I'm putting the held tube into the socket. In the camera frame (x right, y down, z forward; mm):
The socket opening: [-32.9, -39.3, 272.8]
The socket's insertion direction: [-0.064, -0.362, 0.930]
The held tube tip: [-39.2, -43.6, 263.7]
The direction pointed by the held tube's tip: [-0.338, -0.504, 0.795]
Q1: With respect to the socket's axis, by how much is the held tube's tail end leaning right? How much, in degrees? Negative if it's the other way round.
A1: 16
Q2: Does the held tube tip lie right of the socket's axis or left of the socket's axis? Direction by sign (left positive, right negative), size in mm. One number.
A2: 6.8
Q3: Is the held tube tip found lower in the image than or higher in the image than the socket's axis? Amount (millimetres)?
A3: Higher, 7.3 mm
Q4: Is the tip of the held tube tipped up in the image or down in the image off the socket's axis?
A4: Up
